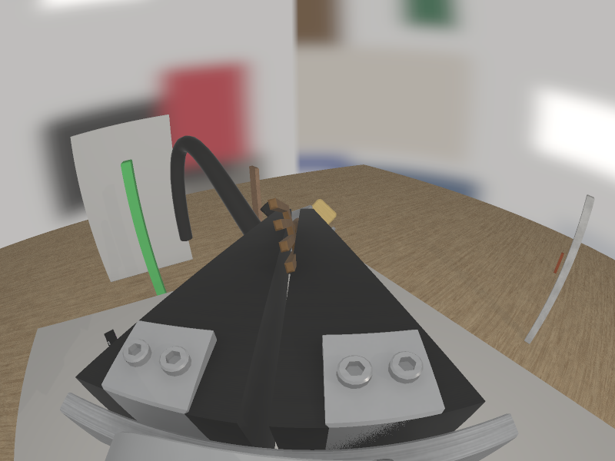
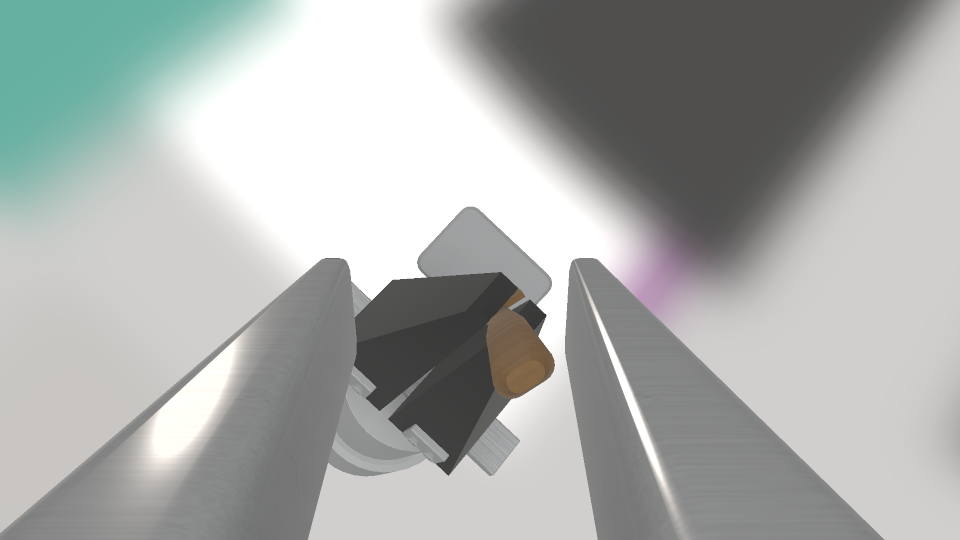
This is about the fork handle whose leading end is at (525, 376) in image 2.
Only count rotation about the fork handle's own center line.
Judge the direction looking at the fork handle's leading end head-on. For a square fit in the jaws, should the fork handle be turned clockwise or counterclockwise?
Counterclockwise
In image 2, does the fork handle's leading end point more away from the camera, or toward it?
Toward
